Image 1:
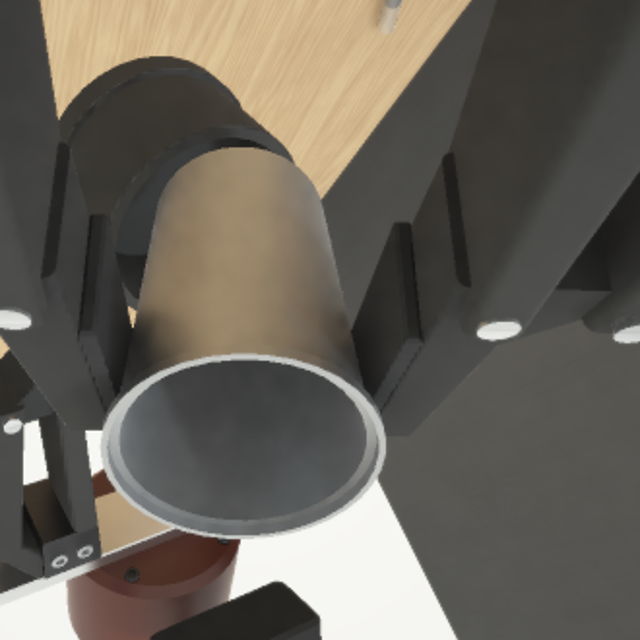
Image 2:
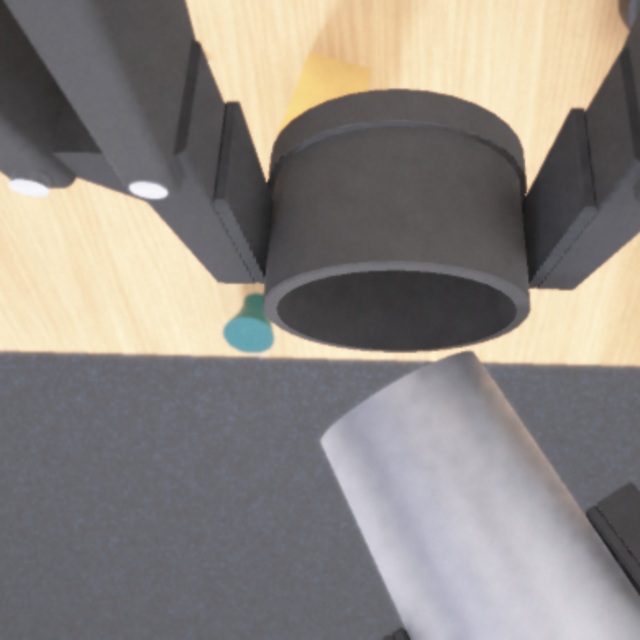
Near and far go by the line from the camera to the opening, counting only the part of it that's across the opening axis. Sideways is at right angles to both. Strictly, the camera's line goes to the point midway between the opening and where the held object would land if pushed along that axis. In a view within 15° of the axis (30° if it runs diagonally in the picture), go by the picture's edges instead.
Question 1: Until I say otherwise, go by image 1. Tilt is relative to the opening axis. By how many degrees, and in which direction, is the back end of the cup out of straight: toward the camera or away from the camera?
21°, toward the camera
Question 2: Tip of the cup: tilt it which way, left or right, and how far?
22° to the left
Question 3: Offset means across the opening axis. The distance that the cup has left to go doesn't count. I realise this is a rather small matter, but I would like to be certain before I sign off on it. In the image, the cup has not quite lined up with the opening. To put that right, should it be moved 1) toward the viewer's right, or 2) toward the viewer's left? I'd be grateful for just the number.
2
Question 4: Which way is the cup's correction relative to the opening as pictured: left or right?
Left
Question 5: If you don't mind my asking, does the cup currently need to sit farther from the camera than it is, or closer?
farther
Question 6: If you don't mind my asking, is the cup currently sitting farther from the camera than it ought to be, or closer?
closer
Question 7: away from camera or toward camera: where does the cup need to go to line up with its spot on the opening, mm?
away from camera, 8 mm
